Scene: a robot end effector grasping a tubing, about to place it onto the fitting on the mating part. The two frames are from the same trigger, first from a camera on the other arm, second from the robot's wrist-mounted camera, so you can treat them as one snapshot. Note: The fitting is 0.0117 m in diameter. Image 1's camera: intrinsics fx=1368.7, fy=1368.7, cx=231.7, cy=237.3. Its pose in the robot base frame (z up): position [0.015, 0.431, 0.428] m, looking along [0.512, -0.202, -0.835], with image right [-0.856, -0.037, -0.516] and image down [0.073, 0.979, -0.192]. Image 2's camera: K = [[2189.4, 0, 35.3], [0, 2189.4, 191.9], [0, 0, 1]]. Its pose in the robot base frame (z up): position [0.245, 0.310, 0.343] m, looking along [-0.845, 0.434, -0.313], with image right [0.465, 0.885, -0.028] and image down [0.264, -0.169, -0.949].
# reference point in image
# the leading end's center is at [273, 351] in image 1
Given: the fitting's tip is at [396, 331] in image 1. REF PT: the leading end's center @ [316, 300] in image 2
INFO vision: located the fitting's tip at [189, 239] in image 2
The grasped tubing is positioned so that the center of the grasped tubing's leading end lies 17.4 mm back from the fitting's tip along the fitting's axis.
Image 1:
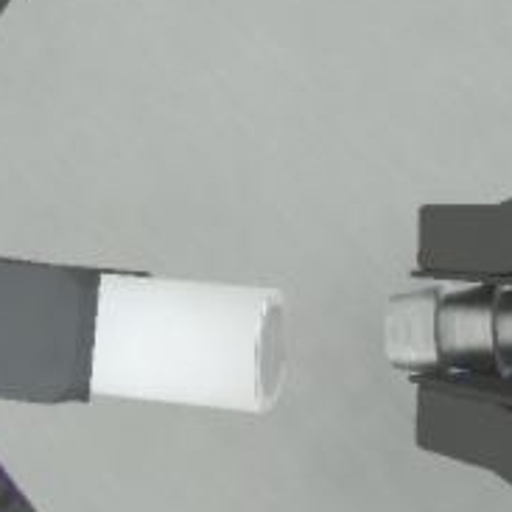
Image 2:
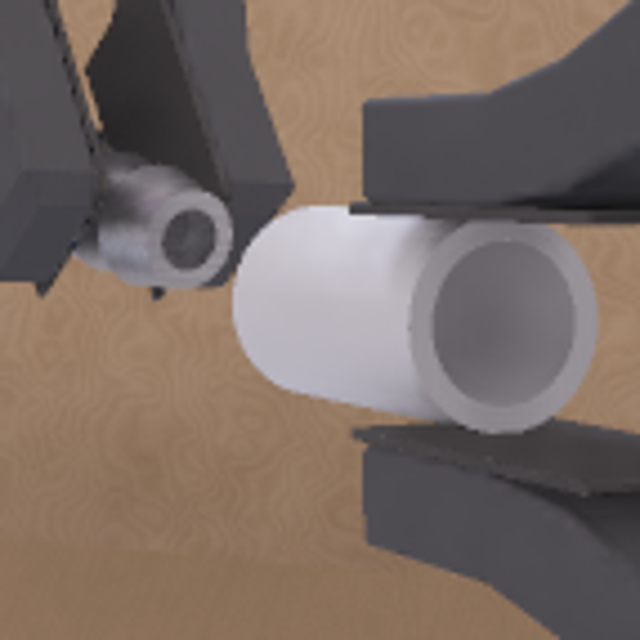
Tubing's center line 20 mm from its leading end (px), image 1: [127, 336]
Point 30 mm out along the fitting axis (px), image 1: [180, 337]
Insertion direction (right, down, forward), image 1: [0.90, -0.06, -0.44]
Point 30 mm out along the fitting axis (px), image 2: [387, 314]
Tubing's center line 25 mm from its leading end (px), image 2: [476, 320]
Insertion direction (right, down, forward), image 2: [-0.46, -0.18, 0.87]
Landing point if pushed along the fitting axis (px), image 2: [207, 257]
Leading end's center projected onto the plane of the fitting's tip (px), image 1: [402, 348]
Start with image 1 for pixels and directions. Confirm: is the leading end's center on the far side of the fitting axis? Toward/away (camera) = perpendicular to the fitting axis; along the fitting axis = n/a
Yes
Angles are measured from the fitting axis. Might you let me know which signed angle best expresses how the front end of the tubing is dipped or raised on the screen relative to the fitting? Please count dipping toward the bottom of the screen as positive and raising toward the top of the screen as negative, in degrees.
+7°
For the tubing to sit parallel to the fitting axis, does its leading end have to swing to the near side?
Yes
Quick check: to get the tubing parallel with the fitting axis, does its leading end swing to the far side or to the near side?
Near side
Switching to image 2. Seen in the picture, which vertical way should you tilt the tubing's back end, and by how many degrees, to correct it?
Down, 7°
